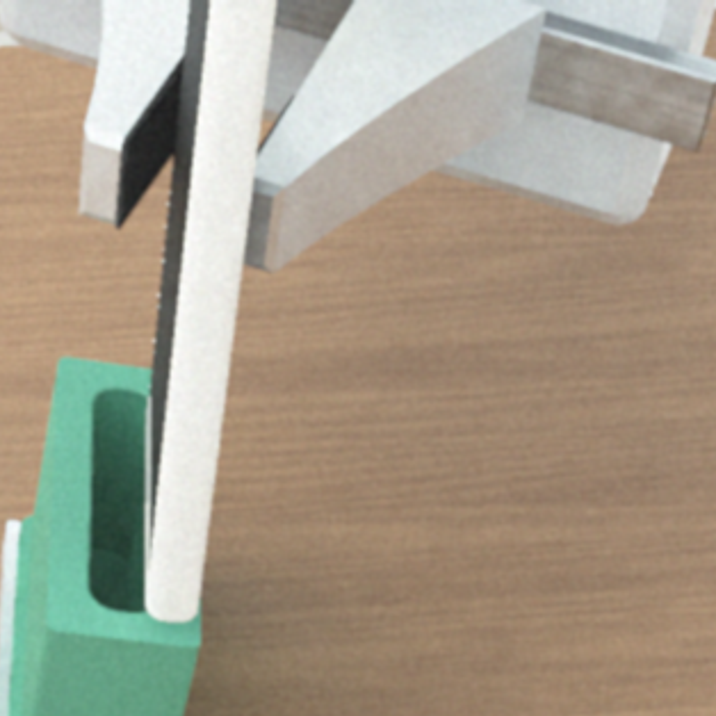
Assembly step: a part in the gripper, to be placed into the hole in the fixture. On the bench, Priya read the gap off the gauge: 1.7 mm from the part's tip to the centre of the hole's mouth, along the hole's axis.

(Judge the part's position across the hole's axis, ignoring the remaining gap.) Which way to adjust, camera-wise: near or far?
Far.
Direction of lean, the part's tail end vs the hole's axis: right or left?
Left
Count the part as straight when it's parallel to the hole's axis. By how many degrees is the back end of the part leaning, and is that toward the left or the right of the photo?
4.2°, toward the left.
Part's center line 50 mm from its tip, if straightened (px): [228, 239]
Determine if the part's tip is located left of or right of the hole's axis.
Right
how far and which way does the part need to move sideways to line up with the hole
7 mm left
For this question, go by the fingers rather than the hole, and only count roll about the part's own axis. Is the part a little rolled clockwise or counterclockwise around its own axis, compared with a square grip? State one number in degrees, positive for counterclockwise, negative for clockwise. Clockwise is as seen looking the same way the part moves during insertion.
20.6
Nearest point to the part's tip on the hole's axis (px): [127, 485]
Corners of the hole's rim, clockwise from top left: [94, 383], [159, 393], [160, 614], [88, 605]
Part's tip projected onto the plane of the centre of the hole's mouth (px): [169, 518]
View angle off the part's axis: 49.8°
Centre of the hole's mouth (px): [125, 494]
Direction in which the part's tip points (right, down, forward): [-0.16, 0.68, 0.72]
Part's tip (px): [170, 510]
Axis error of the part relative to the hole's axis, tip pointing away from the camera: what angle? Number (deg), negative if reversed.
0.5
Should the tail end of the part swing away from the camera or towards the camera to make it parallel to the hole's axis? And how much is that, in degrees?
Away, 0.5°
